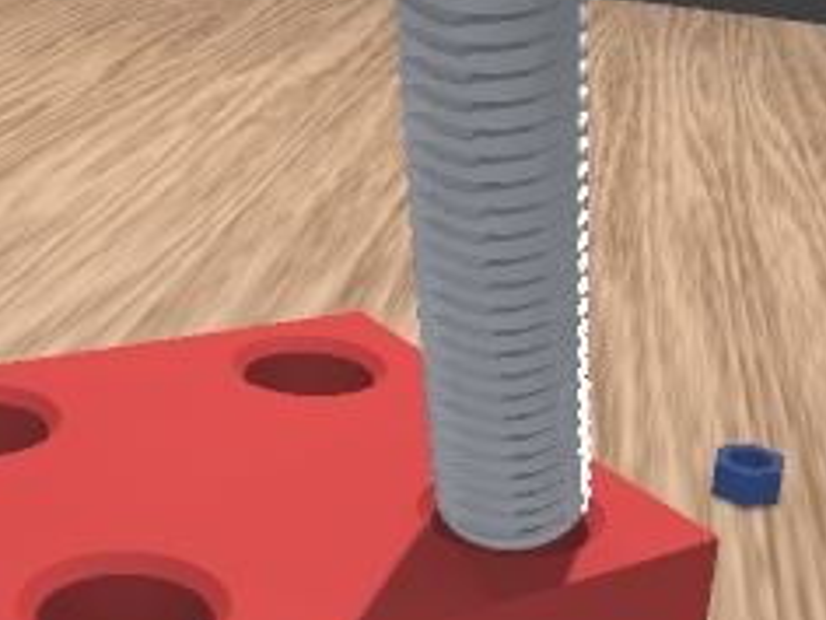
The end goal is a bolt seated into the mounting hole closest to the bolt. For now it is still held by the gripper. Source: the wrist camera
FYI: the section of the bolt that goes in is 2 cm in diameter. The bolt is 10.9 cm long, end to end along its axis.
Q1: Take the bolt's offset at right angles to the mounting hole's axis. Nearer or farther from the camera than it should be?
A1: nearer
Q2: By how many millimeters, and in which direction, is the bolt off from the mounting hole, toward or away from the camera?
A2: 2.6 mm toward the camera
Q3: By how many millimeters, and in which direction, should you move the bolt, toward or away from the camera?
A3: 2.6 mm away from the camera
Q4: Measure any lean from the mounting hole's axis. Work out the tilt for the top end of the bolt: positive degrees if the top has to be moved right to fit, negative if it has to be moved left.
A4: +6°
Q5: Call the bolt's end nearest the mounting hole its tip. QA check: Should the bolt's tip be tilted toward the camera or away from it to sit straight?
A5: The tip should be tilted 21° toward the camera.
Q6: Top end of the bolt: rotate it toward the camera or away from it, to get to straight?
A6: Away
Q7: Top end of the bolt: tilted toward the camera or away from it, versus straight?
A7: Toward
